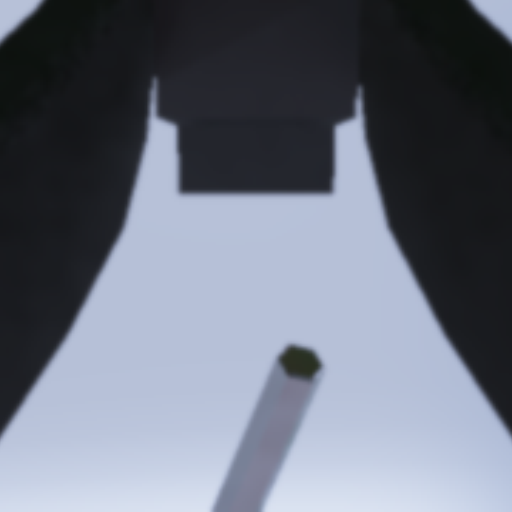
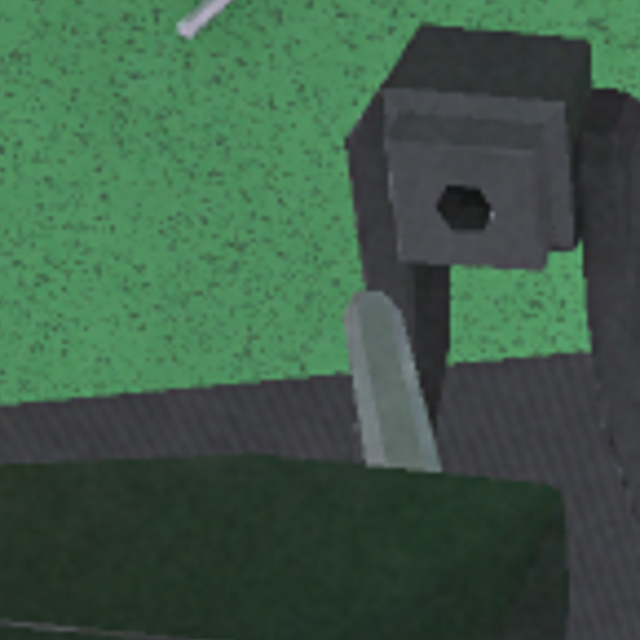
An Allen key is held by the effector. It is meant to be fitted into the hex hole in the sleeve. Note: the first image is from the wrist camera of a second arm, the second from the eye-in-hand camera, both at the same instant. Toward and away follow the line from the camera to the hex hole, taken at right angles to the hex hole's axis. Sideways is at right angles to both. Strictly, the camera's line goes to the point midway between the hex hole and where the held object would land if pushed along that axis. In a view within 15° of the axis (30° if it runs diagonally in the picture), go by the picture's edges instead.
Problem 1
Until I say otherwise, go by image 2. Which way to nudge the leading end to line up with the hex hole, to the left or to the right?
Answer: right
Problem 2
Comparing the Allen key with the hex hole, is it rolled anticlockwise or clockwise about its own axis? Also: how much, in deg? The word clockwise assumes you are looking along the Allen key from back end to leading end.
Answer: anticlockwise, 1°
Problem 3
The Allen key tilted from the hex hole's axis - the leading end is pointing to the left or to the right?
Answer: left
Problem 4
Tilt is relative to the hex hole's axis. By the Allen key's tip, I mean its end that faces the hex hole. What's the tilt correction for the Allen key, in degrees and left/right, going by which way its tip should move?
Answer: 9° right
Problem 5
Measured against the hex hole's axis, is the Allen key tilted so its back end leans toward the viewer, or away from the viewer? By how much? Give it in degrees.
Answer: toward, 19°
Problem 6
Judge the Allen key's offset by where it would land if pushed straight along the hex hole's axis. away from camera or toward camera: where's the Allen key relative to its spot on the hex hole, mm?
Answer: away from camera, 3 mm
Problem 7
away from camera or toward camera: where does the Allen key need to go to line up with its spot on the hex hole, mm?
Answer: toward camera, 3 mm
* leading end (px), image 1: [302, 361]
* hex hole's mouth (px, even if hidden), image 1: [256, 161]
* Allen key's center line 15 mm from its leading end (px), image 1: [249, 482]
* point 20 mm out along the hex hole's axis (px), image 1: [256, 383]
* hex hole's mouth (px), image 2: [464, 209]
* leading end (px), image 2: [371, 313]
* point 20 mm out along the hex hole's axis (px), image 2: [413, 322]
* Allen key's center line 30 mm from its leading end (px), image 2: [397, 437]
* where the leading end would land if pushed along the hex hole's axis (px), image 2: [419, 216]
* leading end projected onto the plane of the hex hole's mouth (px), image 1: [303, 168]
